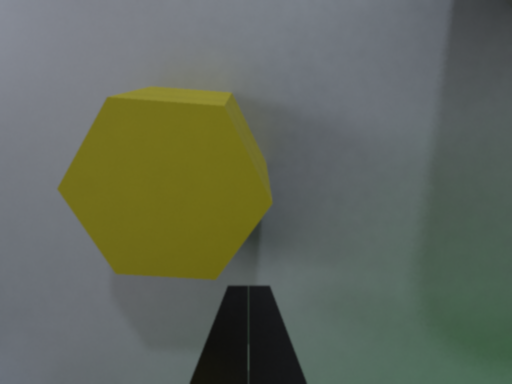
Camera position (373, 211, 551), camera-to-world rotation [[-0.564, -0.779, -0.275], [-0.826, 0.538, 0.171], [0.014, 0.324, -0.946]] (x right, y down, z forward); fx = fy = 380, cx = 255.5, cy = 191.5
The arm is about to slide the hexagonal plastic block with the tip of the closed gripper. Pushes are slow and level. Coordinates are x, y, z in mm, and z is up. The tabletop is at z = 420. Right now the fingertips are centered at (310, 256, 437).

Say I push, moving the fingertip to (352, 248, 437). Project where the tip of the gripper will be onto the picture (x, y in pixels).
(191, 189)

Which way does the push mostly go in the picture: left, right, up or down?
up

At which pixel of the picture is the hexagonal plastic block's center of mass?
(180, 173)

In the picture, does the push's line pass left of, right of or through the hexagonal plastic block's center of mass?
Through it

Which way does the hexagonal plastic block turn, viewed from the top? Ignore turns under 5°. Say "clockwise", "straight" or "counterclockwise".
straight

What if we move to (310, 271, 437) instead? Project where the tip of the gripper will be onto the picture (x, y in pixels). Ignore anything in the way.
(213, 317)
